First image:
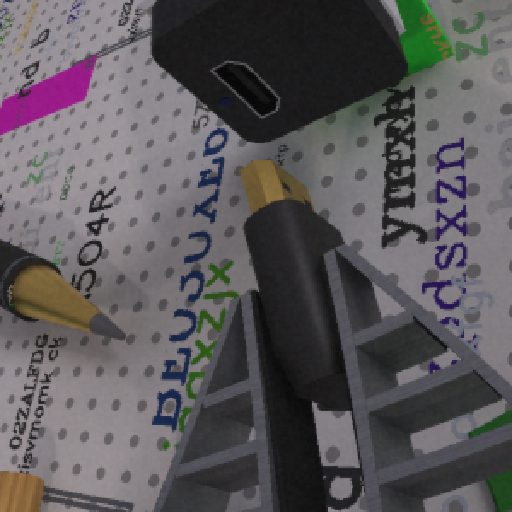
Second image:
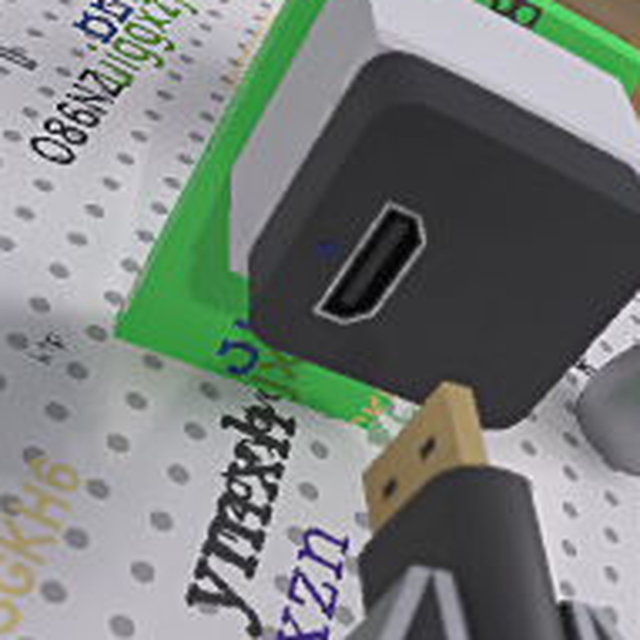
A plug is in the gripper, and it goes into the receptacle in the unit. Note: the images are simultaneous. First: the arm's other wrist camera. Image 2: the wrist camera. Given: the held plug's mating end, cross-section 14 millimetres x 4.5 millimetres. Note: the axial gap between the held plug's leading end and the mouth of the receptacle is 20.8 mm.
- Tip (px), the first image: [277, 180]
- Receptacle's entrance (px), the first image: [250, 88]
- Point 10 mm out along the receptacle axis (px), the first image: [254, 133]
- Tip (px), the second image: [422, 432]
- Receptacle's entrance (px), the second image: [374, 268]
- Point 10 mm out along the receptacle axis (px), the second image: [382, 336]
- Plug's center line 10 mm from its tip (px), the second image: [442, 532]
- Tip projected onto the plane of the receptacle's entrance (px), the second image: [402, 281]
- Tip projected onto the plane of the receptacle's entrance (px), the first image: [266, 80]

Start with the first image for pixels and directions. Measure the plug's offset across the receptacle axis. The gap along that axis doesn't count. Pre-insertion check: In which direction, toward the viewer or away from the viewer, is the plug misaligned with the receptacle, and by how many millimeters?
Toward the viewer, 1.5 mm

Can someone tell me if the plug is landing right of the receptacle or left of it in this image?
It's landing right of it.

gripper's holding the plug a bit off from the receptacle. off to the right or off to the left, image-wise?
to the right

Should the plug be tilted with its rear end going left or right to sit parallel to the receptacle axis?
Left

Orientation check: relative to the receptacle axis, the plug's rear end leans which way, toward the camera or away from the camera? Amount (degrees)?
0 degrees

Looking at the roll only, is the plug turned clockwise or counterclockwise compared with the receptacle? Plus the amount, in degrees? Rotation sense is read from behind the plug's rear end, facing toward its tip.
2 degrees counterclockwise

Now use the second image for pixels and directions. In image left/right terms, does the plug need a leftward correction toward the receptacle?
Yes

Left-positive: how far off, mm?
-2.6 mm

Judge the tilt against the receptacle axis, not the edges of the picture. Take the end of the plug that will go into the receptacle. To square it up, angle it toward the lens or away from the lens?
Away from the lens

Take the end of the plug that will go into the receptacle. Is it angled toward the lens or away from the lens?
Toward the lens
